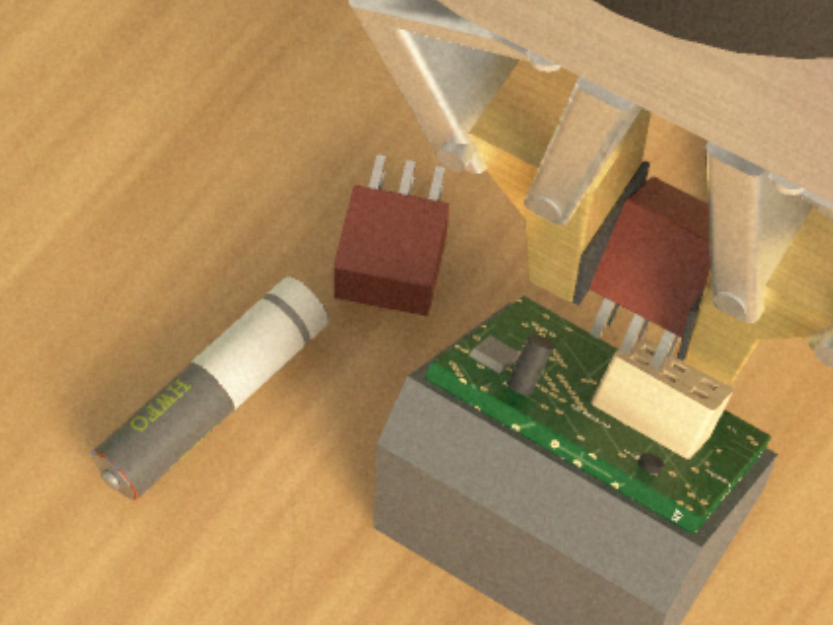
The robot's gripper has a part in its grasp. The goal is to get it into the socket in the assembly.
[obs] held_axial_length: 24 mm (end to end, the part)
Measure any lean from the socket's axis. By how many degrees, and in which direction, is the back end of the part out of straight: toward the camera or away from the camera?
6.5°, toward the camera
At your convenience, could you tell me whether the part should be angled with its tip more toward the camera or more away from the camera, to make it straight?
Toward
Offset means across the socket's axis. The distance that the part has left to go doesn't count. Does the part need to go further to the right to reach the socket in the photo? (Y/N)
Y
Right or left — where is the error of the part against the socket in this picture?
Left
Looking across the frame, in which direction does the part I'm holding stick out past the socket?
To the left.
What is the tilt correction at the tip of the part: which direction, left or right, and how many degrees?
Left, 2.4°
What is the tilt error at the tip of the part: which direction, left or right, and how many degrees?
Right, 2.4°
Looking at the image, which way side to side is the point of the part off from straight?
Right
